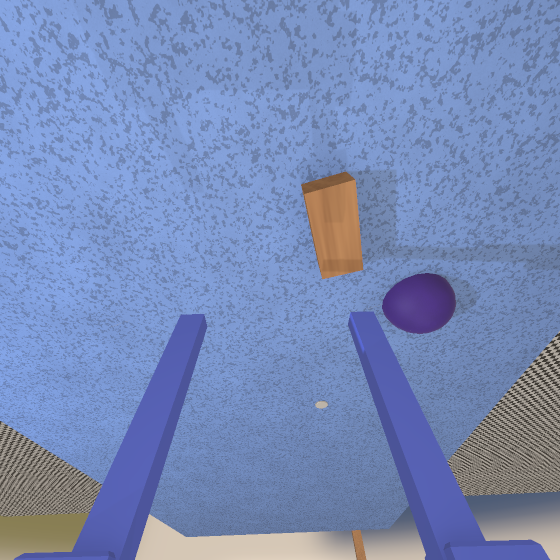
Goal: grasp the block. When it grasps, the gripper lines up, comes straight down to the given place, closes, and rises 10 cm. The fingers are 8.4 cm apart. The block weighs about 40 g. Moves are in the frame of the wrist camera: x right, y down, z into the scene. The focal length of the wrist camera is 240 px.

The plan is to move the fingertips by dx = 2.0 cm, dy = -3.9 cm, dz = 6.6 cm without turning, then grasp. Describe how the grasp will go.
A finger hits the block on the way in.

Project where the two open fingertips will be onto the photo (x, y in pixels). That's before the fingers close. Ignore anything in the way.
(252, 261) and (349, 260)

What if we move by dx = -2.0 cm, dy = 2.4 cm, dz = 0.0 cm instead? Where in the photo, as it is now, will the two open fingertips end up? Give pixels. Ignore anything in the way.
(171, 360) and (314, 357)

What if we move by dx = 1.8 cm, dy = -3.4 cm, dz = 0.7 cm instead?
(238, 261) and (373, 259)
